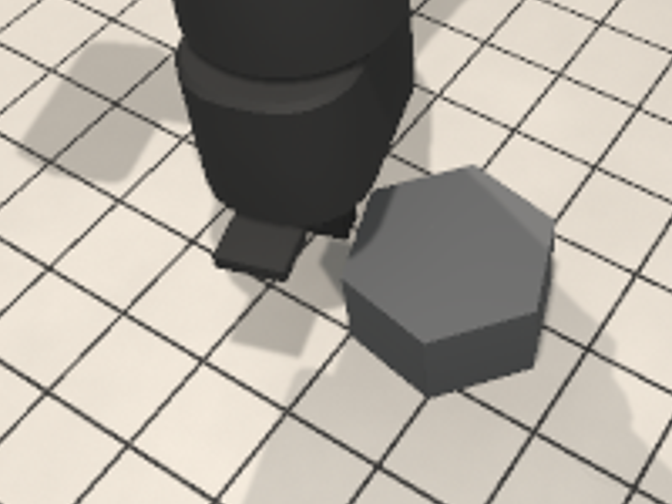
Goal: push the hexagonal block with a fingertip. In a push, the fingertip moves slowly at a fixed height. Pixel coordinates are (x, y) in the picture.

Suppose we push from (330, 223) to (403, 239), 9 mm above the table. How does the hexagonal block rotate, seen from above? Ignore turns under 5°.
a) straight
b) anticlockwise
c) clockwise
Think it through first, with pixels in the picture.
In the picture, it goes mostly right.
The center of mass is at (451, 278). Projected to the push's height, it's at (452, 290).
The push's line passes above the center of mass.
Pushing right, above the center of mass, turns it clockwise.
Answer: c
